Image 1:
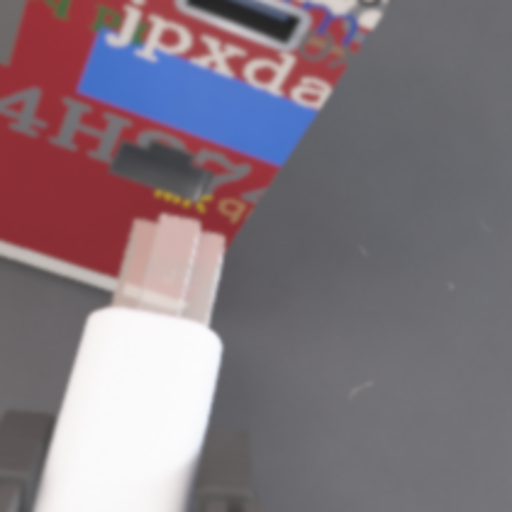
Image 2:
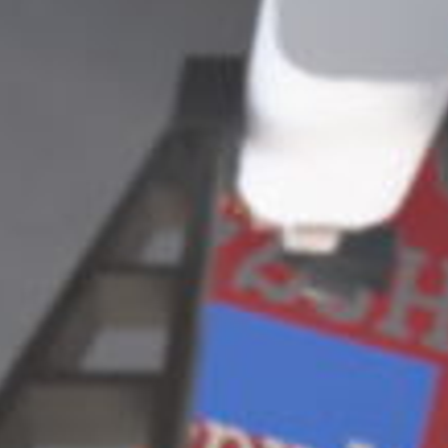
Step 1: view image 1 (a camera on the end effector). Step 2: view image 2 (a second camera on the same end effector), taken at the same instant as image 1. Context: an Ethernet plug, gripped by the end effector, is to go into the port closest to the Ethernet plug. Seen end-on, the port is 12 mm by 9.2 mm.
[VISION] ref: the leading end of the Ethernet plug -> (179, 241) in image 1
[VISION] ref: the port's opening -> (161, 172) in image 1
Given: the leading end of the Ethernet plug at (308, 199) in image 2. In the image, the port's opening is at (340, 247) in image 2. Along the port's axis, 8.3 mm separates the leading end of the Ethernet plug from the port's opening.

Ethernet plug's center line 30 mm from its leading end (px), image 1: (127, 450)
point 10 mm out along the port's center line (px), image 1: (144, 232)
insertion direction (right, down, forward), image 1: [0.13, -0.81, 0.57]
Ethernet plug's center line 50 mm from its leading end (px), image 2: (362, 36)
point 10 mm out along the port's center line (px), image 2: (350, 223)
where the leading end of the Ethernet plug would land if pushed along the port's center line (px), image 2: (301, 220)
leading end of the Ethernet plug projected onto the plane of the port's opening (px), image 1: (192, 191)
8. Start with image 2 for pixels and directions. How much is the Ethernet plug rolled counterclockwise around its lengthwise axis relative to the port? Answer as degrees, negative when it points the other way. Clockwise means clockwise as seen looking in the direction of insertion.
14.7
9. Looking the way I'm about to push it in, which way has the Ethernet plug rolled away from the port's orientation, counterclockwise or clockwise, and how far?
Counterclockwise, 14.7°.
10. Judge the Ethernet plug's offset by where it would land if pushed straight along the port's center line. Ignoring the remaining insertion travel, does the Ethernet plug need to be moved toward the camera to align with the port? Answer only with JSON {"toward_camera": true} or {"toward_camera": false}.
{"toward_camera": true}
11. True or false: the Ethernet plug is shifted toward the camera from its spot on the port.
False
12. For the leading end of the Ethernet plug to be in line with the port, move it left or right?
right
